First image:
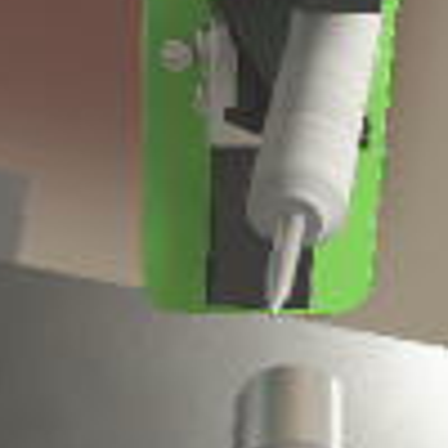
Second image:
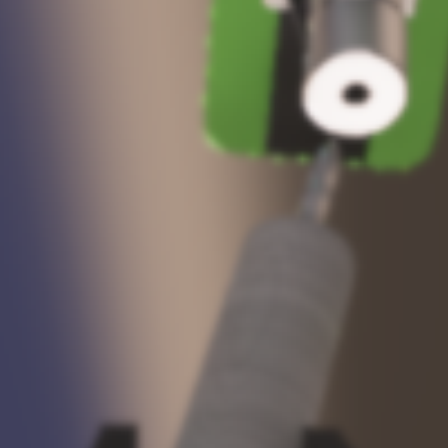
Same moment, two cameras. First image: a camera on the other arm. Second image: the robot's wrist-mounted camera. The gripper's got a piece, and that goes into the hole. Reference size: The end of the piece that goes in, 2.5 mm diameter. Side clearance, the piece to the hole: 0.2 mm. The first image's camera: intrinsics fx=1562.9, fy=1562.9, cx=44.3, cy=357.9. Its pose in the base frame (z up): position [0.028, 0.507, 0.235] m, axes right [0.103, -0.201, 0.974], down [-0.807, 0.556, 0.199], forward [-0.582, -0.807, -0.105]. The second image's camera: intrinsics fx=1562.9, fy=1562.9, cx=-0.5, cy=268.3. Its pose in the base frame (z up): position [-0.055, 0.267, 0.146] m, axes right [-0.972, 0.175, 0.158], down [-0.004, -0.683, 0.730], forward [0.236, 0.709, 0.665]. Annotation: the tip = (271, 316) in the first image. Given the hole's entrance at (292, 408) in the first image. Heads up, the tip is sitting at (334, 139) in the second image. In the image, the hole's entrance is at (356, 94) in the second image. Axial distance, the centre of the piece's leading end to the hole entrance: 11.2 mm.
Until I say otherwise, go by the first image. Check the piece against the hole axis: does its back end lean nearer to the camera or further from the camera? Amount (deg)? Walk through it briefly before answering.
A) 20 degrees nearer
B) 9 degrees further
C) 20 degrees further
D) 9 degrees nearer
Tip at (271, 316)
50 mm back along its center line: (335, 28)
If it were straight, that would be at (280, 85)
The difference has a component of 59.6 px nearer to the camera
At about 8.02 px/mm, that's 59.6 / 8.02 = 7.4 mm
Its back end leans asin(7.4 / 50) = 9° that way, so its tip points further from the camera
So: D
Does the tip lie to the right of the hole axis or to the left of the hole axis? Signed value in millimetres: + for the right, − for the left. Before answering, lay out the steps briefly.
Tip at (271, 316), hole at (292, 408)
Gap along the axis ≈ 11.2 mm
Pushed straight in, it lands at (268, 387)
Its miss has a component of 24.6 px to the left
Scale that way ≈ 11.67 px/mm
Offset = 24.6 / 11.67 = 2.1 mm
So: -2.1
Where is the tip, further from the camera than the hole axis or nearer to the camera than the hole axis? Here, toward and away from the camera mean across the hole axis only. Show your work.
The first image: tip at (271, 316), hole at (292, 408)
The second image: tip at (334, 139), hole at (356, 94)
Let g be the gap along the axis, d the offset away from the first image's camera, and s the offset to the right in the first image
s ≈ -2.1 mm
In the first image it looks 8.4 mm out along the axis: 0.59 g - 0.8 d - 0.01 s = 8.4
In the second image it looks -1.9 mm across the axis (right is positive): 0.99 d - 0.14 s = -1.9
Solving: g = 11.2 mm, d = -2.2 mm
So: nearer
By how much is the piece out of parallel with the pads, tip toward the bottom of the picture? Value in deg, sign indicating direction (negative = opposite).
17
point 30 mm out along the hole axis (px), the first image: (295, 234)
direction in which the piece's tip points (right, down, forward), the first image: [-0.25, 0.68, -0.69]
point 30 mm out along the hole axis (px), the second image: (351, 289)
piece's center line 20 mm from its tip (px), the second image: (288, 290)
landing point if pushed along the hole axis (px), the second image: (336, 73)
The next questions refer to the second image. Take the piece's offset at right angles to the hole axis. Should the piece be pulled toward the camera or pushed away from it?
pushed
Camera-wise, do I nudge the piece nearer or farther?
farther
